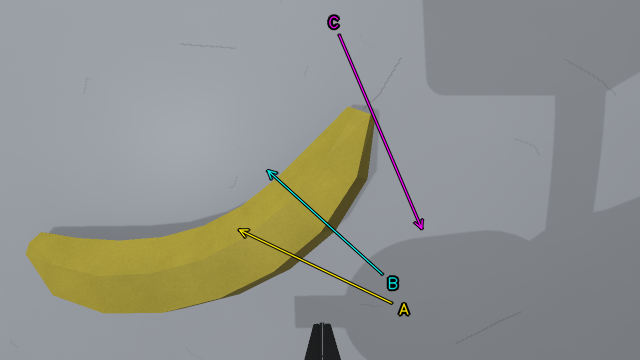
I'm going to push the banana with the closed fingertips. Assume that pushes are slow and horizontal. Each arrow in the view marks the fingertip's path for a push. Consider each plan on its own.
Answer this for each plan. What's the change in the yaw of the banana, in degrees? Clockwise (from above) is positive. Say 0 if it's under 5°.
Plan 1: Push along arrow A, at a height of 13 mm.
-13
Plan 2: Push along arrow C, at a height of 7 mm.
26
